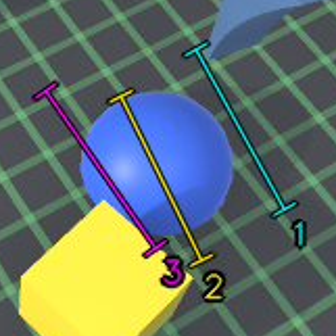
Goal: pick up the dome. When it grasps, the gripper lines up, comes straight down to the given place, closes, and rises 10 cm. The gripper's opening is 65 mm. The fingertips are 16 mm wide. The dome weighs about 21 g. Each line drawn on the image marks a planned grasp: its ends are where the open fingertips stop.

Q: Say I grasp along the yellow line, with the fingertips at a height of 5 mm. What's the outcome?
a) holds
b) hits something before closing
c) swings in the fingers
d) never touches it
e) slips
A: a
